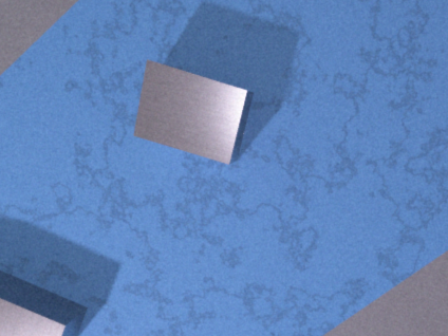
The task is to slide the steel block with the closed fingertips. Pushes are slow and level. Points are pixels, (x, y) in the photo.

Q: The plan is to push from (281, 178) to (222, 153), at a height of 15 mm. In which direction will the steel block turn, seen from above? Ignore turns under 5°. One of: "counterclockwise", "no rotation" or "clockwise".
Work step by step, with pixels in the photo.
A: In the photo, it goes mostly left.
The center of mass is at (195, 113).
The push's line passes below the center of mass.
Pushing left, below the center of mass, turns it clockwise.
Answer: clockwise
